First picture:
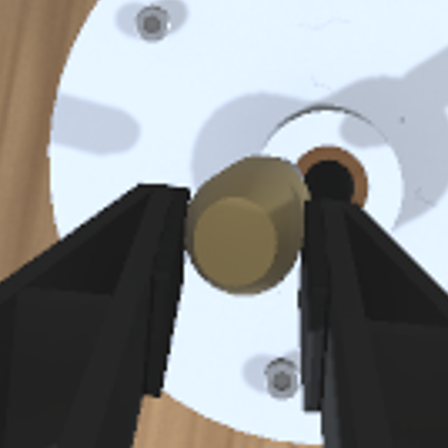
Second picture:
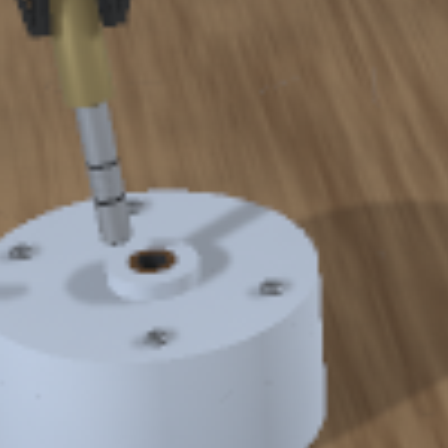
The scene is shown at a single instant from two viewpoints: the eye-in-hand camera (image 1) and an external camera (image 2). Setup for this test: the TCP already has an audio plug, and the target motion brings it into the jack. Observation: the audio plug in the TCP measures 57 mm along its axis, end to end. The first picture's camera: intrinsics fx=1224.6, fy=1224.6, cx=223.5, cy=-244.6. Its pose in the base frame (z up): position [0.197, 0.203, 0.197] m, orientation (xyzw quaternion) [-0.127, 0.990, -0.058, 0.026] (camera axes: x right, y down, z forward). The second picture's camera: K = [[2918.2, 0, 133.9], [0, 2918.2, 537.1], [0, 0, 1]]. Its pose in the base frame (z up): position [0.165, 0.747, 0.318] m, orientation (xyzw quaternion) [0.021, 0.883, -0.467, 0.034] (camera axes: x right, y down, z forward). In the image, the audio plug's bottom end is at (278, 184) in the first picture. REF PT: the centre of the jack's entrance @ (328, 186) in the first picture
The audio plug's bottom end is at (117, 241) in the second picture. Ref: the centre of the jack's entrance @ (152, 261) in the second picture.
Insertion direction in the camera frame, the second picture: [0.08, 0.82, 0.56]
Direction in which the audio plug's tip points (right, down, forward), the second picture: [0.18, 0.87, 0.45]
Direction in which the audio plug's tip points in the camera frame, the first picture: [0.10, 0.26, 0.96]
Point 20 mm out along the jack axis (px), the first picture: (337, 227)
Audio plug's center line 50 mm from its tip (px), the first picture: (243, 231)
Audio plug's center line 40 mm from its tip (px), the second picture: (80, 49)
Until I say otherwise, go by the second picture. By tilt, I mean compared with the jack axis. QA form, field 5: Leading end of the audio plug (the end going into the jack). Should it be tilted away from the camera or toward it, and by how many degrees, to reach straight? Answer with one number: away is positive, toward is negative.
7°
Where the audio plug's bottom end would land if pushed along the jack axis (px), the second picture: (119, 264)
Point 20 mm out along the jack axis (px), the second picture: (144, 171)
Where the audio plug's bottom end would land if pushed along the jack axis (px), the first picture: (278, 175)
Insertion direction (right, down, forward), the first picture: [0.04, 0.12, 0.99]
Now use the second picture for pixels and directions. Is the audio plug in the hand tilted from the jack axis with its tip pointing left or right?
Right
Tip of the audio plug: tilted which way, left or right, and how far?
5° to the right
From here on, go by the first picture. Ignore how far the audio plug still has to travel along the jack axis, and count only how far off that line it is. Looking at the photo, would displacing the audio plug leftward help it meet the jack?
No
